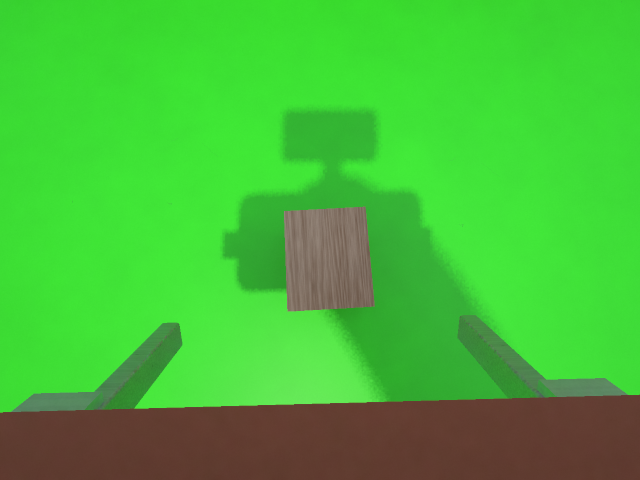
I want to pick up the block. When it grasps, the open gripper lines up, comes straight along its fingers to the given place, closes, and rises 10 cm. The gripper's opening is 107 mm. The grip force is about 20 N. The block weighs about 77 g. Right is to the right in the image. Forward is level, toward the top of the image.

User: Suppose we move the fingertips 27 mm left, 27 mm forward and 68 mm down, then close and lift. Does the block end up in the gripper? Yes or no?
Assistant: No
